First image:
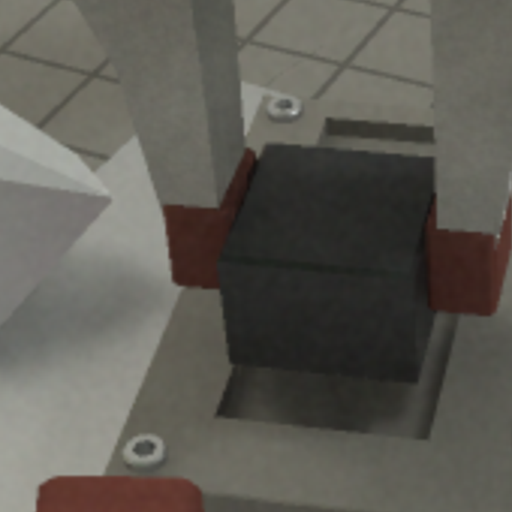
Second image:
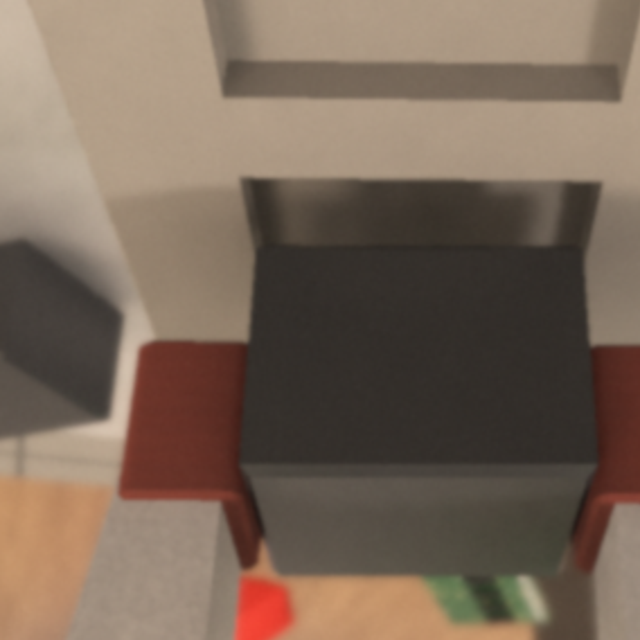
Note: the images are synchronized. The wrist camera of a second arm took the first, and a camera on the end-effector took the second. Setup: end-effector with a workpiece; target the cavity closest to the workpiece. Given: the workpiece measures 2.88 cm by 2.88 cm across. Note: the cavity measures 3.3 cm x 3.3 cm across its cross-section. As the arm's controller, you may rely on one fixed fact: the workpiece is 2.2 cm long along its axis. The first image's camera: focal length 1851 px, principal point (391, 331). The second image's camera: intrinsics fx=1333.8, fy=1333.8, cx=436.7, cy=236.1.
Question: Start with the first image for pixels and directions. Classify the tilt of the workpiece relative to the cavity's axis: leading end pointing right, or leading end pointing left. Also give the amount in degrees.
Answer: 0 degrees

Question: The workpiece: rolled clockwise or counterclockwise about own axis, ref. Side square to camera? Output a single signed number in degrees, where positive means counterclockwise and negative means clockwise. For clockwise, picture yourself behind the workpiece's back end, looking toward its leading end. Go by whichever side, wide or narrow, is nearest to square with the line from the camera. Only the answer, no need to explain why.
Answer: -15

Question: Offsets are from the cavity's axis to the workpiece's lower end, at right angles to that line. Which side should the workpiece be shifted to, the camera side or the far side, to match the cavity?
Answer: The camera side, 2 mm.
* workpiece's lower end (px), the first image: (343, 314)
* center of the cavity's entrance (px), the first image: (343, 354)
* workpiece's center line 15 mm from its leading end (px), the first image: (338, 239)
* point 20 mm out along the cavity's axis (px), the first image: (335, 256)
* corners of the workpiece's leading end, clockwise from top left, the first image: (278, 250), (444, 267), (413, 383), (236, 364)
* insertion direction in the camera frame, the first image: [0.04, 0.74, 0.67]
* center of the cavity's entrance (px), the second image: (420, 268)
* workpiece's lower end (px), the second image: (419, 316)
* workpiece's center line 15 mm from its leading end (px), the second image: (418, 461)
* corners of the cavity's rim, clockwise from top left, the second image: (238, 177), (603, 181), (567, 341), (272, 339)
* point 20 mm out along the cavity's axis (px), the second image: (418, 454)
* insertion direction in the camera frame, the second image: [0.00, -0.86, 0.51]
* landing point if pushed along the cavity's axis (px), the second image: (419, 258)
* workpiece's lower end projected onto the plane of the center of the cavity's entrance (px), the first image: (345, 345)

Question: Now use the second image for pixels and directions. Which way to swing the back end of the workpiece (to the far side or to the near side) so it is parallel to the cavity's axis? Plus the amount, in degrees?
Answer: 0 degrees
